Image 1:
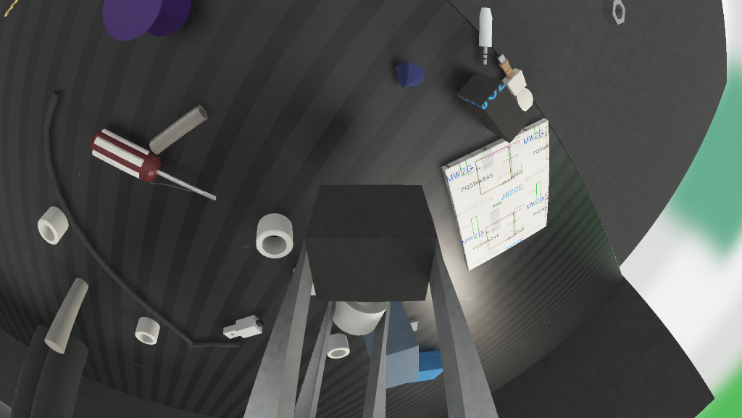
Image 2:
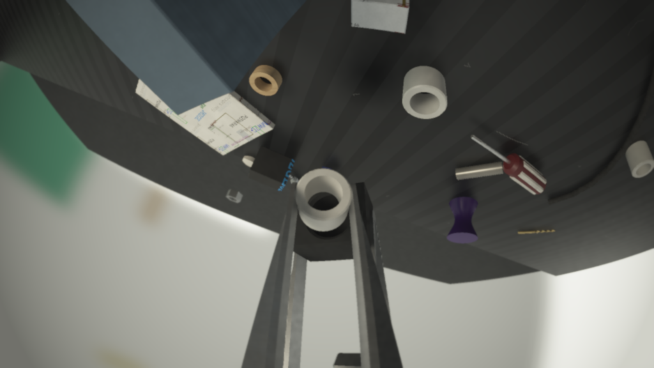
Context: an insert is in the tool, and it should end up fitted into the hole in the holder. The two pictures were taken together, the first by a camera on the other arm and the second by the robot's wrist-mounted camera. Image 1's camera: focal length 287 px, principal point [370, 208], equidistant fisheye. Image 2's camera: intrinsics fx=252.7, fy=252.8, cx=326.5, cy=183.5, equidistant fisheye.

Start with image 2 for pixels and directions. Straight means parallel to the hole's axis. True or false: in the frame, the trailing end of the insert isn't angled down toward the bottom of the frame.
False
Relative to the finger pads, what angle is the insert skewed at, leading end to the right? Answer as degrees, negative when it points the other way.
0
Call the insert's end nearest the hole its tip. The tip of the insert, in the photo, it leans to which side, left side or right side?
left
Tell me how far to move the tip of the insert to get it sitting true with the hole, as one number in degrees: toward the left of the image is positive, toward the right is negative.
-19°
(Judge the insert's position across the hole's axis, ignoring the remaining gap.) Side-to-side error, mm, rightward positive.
1.1 mm
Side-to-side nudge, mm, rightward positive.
-1.1 mm
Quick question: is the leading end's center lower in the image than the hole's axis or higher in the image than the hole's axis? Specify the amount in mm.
1.8 mm lower
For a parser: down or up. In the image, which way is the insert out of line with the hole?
down
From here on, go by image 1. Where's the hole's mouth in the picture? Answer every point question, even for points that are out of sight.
[366, 272]
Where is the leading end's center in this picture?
[364, 293]
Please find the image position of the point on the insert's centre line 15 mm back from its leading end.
[356, 310]
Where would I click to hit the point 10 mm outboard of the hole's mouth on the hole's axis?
[366, 285]
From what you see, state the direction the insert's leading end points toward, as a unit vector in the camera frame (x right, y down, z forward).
[0.32, -0.84, -0.44]
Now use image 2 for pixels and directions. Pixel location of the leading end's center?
[323, 207]
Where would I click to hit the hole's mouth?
[329, 214]
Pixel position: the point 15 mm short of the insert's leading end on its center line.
[323, 197]
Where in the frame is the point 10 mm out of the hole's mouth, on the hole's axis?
[324, 207]
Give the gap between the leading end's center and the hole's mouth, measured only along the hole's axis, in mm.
14.7
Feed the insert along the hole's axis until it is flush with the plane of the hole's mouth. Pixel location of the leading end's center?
[330, 216]
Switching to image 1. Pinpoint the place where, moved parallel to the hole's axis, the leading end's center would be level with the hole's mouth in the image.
[364, 275]
